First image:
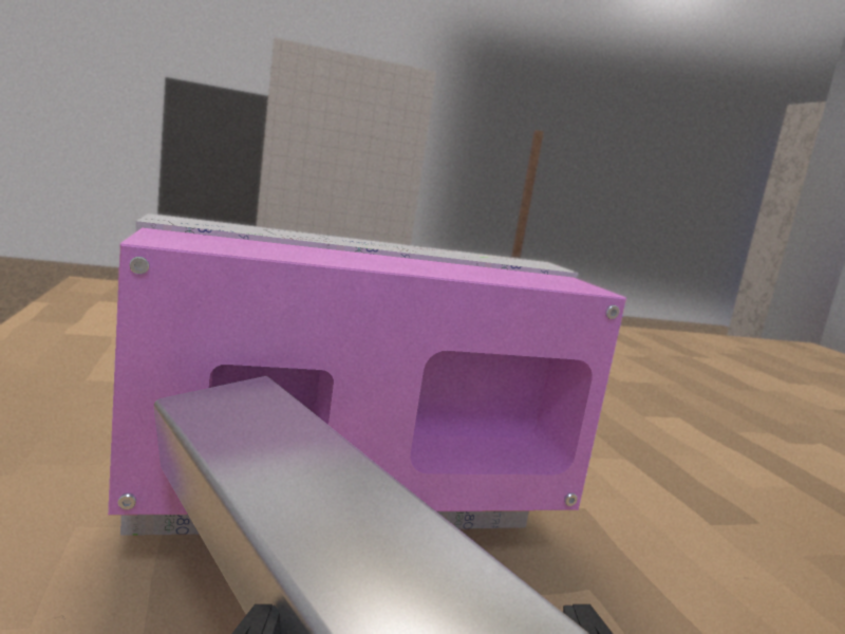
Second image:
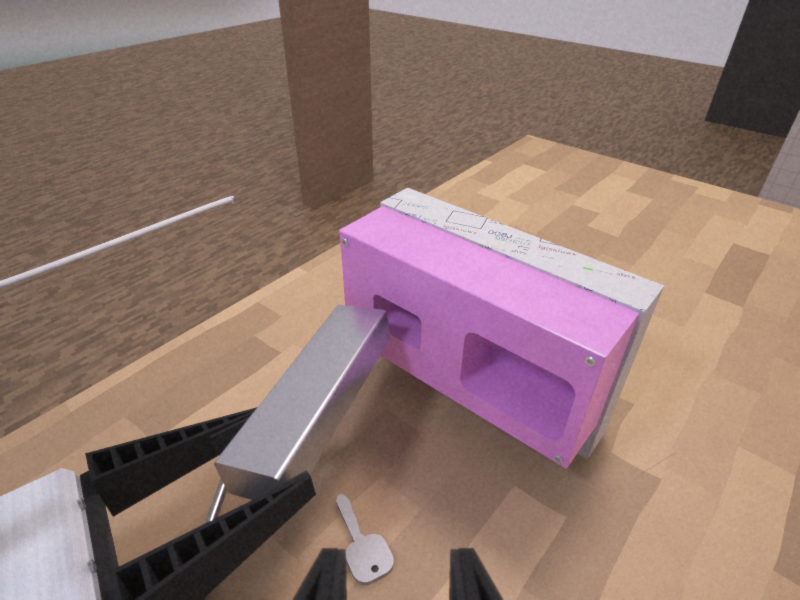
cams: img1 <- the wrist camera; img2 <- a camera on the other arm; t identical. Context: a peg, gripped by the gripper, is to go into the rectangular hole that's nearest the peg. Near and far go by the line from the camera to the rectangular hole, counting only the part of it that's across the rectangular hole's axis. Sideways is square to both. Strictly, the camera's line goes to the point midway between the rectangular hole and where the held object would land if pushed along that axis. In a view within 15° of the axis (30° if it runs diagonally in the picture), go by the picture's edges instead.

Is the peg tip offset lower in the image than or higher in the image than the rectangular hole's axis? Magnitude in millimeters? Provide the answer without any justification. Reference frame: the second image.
Higher, 12.2 mm
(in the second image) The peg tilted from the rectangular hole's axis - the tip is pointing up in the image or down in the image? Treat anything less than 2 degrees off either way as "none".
Up
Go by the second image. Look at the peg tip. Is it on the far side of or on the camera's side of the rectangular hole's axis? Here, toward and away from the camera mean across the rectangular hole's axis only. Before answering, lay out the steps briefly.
The second image: tip at (363, 321), rectangular hole at (396, 322)
The first image: tip at (218, 422), rectangular hole at (270, 407)
Let g be the gap along the axis, d the offset away from the second image's camera, and s the offset downward in the second image
s ≈ -12.2 mm
In the second image it looks 16.1 mm out along the axis: 0.81 g + 0.58 d + 0.01 s = 16.1
In the first image it looks -15.2 mm across the axis (right is positive): -0.75 d + 0.66 s = -15.2
Solving: g = 13.2 mm, d = 9.5 mm
Answer: Far side
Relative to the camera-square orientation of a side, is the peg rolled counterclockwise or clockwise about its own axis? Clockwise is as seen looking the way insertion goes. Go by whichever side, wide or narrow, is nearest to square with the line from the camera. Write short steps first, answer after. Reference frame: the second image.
Across its tip, its midline runs from (339, 318) to (388, 325)
Square to the camera, that would run from (340, 306) to (386, 337)
So it's rolled about 36° counterclockwise
Answer: Counterclockwise
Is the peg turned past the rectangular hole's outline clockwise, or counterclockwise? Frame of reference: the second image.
counterclockwise
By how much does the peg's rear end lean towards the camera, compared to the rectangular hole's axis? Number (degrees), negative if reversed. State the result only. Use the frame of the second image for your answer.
14
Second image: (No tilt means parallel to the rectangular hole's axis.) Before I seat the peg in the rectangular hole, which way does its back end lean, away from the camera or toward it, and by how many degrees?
Toward the camera, by 14 degrees.
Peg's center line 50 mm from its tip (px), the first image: (287, 501)
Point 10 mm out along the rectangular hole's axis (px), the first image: (271, 419)
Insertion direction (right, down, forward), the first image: [-0.27, -0.25, 0.93]
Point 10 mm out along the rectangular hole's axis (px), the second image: (385, 330)
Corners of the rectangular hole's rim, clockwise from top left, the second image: (373, 292), (421, 318), (420, 351), (374, 325)
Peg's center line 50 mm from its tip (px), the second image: (326, 375)
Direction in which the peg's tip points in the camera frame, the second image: [0.35, -0.56, 0.75]
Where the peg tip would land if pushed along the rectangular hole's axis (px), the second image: (377, 311)
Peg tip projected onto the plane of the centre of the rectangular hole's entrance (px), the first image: (219, 405)
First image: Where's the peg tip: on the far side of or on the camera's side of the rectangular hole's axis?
Camera's side
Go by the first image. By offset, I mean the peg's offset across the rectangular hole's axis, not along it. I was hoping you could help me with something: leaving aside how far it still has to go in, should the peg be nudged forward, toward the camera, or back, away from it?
back
